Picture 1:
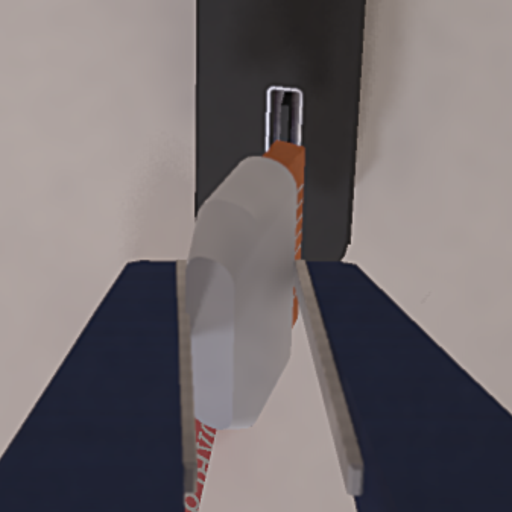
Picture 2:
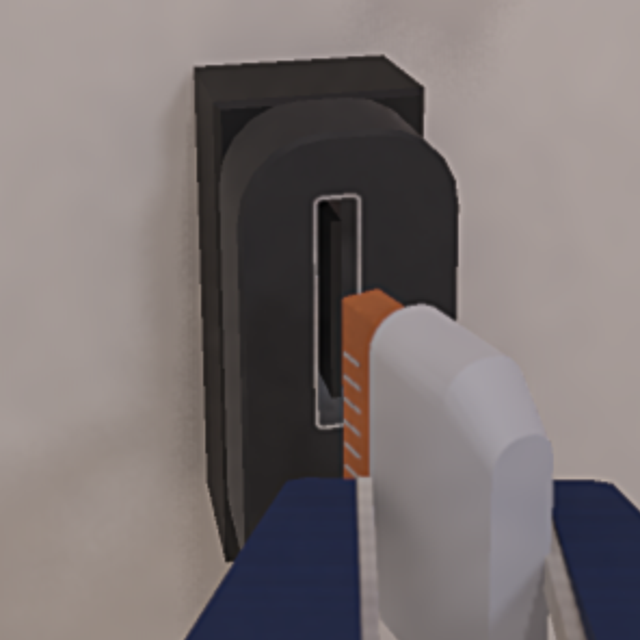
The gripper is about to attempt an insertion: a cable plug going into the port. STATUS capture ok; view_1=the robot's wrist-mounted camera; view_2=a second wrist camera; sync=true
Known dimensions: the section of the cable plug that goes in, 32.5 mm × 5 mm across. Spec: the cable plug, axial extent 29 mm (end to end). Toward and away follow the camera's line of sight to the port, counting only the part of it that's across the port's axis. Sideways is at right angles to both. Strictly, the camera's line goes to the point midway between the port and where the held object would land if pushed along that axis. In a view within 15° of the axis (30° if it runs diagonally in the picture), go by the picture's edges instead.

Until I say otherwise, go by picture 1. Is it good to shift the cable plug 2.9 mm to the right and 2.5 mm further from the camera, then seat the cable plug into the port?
No. That move goes the wrong way. Swing the cable plug's tail end 15° to the right and 3° nearer to the camera, pivoting on its leading end. Move the cable plug 2.9 mm to the left and 2.5 mm further from the camera. Then slide it straight in.
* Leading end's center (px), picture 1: (287, 231)
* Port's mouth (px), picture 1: (282, 168)
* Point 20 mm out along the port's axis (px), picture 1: (270, 226)
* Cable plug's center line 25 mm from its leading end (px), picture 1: (222, 325)
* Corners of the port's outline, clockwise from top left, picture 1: (270, 88), (300, 91), (293, 245), (265, 241)
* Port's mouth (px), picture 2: (337, 313)
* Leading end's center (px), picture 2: (361, 424)
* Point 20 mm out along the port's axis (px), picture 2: (378, 387)
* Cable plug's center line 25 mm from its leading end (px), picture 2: (492, 543)
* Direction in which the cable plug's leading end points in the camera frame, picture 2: [-0.47, -0.17, 0.86]
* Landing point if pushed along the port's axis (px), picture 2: (314, 330)
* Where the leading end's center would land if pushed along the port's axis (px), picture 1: (299, 160)
